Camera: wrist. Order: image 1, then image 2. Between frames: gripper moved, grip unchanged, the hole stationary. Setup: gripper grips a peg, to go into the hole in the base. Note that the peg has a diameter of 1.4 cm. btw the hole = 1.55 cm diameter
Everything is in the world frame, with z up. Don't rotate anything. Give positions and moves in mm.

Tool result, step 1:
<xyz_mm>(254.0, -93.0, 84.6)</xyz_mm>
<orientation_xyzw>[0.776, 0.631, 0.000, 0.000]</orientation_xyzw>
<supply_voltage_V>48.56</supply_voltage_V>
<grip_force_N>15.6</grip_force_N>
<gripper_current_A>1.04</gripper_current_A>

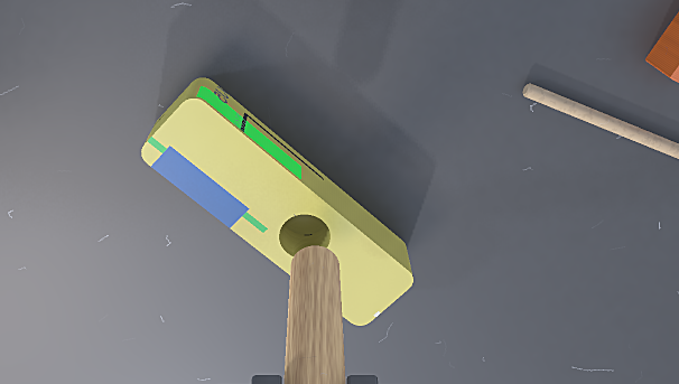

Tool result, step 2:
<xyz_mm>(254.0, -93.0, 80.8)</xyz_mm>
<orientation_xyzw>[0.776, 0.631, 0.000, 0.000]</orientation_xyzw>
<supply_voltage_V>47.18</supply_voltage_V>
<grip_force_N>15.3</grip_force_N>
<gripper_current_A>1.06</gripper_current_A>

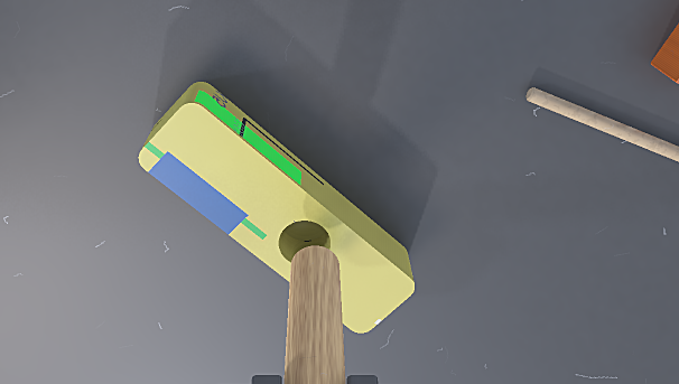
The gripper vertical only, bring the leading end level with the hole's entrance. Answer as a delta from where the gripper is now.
(0.0, 0.0, -8.7)
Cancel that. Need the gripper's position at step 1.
(254.0, -93.0, 84.6)
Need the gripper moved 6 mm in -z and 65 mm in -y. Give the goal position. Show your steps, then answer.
Now at (254.0, -93.0, 80.8)
Move by (0.0, -65.0, -6.0)
x: 254.0 + 0.0 = 254.0
y: -93.0 - 65.0 = -158.0
z: 80.8 - 6.0 = 74.8
Final answer: (254.0, -158.0, 74.8)
